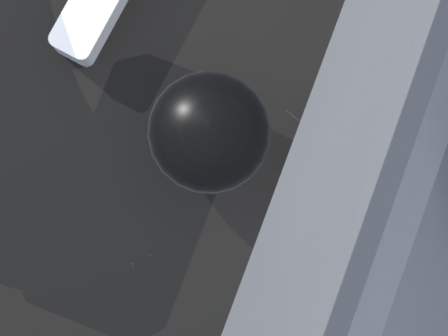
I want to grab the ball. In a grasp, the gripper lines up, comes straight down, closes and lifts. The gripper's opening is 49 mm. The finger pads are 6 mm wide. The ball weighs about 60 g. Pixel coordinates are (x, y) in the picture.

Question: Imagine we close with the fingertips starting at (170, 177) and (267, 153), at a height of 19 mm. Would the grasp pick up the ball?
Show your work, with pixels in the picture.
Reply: Way in: a finger hits the ball at (170, 172).
Answer: No.
